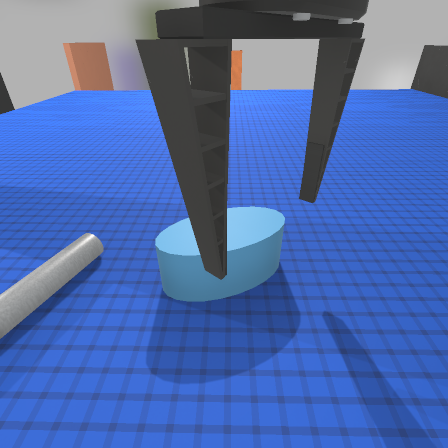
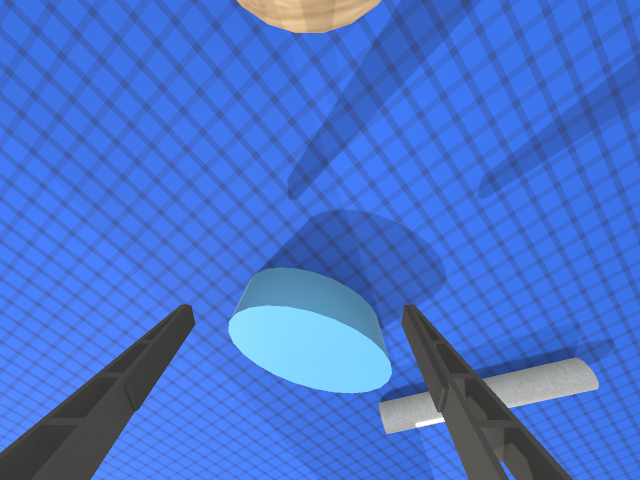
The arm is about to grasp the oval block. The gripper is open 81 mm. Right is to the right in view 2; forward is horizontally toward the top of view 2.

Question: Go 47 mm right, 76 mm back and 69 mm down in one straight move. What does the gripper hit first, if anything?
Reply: The oval block
